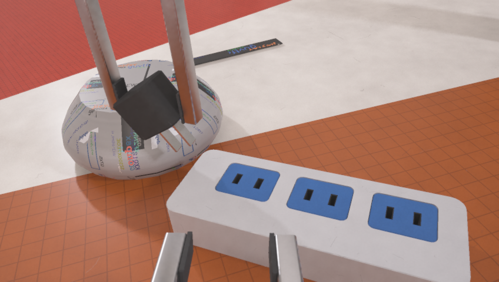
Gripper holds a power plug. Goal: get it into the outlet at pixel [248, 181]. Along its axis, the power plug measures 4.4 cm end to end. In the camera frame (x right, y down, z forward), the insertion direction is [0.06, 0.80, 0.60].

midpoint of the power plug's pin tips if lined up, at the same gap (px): [246, 169]
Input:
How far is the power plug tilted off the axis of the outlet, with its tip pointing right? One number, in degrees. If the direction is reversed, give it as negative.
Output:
29
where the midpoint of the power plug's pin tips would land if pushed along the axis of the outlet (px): [188, 156]
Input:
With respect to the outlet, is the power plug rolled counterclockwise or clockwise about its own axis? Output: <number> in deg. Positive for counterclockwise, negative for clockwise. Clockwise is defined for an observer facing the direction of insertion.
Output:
0
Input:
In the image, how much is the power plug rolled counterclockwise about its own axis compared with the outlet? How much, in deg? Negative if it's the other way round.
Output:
0
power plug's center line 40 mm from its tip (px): [140, 93]
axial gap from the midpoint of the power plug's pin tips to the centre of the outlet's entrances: 8.4 mm
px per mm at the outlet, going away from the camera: 1.2
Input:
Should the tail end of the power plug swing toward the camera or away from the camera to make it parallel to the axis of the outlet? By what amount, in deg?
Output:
toward, 17°
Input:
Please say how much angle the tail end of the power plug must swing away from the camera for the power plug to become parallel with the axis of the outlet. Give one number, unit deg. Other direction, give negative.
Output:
-17
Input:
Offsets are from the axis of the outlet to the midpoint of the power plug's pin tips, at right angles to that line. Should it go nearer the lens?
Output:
Yes
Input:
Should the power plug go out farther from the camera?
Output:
No
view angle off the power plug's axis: 75°
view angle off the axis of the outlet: 47°
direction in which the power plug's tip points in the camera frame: [0.57, 0.74, 0.35]
